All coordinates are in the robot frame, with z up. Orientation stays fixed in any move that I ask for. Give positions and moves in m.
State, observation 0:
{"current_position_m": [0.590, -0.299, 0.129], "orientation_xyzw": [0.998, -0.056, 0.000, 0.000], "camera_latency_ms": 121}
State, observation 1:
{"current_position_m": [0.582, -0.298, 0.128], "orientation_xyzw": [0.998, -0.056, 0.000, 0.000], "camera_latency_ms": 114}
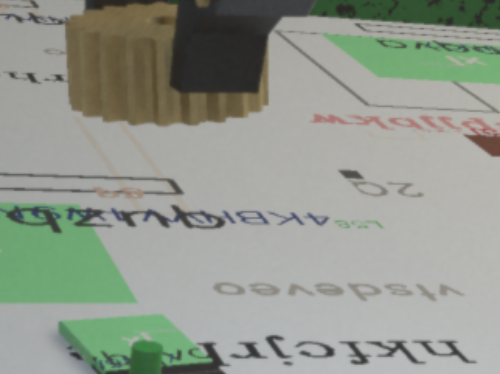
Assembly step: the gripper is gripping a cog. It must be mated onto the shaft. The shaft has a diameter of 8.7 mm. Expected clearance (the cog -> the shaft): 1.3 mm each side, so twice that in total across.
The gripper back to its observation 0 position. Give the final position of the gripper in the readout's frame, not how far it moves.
[0.590, -0.299, 0.129]
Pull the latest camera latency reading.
114 ms
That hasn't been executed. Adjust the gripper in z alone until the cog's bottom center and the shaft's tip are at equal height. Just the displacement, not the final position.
[0.000, 0.000, -0.070]
